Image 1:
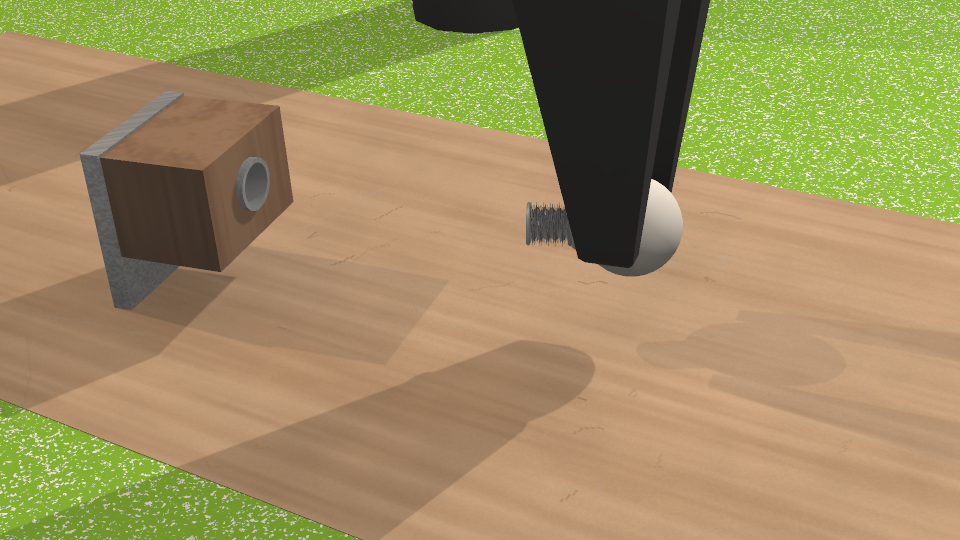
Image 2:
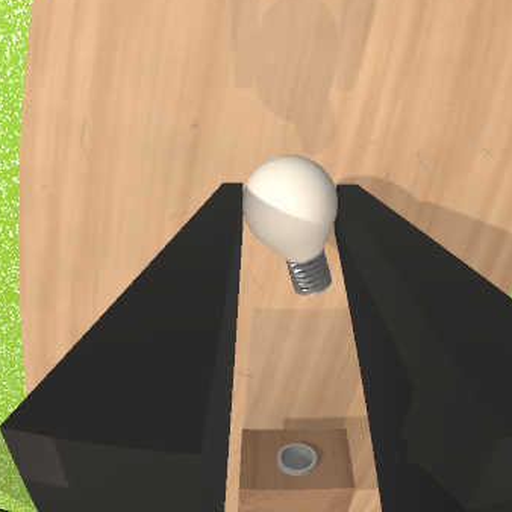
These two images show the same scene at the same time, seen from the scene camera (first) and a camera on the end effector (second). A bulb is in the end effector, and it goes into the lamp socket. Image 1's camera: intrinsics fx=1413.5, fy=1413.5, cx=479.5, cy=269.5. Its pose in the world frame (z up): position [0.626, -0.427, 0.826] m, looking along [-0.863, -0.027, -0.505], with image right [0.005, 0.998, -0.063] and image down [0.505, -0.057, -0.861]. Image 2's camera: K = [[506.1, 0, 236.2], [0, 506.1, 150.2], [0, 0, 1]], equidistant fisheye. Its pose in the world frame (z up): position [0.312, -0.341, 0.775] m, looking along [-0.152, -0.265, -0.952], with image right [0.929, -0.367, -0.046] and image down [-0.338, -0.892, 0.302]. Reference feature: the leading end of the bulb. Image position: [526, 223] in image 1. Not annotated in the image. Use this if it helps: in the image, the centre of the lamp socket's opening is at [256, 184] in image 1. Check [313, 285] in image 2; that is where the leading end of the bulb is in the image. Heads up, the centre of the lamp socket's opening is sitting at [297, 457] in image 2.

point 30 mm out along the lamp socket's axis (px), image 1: [351, 196]
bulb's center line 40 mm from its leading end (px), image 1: [679, 226]
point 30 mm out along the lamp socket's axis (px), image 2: [303, 407]
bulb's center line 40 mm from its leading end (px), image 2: [278, 161]
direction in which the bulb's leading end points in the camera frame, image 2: [0.29, 0.93, 0.23]
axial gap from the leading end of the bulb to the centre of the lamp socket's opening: 81.1 mm
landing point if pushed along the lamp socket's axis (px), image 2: [295, 454]
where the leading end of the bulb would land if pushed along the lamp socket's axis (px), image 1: [257, 188]
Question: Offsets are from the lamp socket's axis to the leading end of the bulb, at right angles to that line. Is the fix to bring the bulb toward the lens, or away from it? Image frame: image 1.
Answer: Toward the lens, 1.2 mm.
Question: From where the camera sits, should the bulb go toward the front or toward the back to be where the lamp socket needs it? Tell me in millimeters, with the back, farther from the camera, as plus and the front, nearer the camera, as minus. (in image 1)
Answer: -1.2 mm
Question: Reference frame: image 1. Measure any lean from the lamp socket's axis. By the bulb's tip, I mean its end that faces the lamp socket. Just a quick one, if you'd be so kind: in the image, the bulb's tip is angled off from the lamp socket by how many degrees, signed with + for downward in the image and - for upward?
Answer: +6.3°
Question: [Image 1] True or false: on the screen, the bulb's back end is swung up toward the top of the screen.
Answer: True
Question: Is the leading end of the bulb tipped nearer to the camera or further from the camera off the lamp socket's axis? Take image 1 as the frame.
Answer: nearer
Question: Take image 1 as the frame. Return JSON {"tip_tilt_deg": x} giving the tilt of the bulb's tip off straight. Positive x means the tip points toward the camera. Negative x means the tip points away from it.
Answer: {"tip_tilt_deg": 16.1}
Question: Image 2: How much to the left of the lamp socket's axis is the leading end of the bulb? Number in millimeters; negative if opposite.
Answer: 0.6
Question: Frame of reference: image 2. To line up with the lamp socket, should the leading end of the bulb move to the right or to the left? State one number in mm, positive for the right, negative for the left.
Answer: 0.6
